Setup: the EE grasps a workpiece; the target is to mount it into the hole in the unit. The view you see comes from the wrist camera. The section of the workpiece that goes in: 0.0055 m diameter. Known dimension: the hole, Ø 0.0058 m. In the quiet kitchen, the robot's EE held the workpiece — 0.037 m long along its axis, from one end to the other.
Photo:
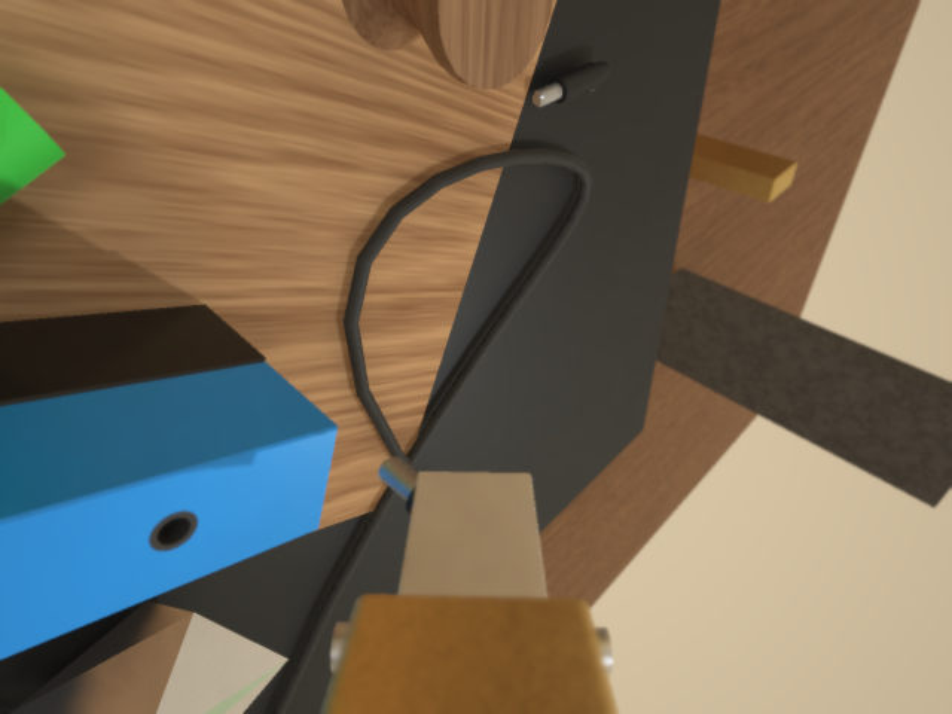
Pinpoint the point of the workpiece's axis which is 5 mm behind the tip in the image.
[402, 479]

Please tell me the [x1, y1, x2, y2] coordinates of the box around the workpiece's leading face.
[379, 457, 394, 474]

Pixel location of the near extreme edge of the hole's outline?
[164, 524]

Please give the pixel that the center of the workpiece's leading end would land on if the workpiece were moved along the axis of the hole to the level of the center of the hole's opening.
[354, 437]

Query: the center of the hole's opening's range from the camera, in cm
12.3 cm

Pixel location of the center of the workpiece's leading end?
[386, 466]

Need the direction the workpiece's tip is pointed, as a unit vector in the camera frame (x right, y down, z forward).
[-0.71, -0.43, 0.57]

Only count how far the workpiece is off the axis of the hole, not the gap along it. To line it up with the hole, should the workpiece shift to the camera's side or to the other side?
the camera's side

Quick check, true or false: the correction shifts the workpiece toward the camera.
True

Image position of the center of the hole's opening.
[174, 531]

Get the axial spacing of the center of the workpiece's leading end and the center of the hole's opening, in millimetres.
11.1

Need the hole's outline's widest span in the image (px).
38

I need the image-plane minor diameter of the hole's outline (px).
22
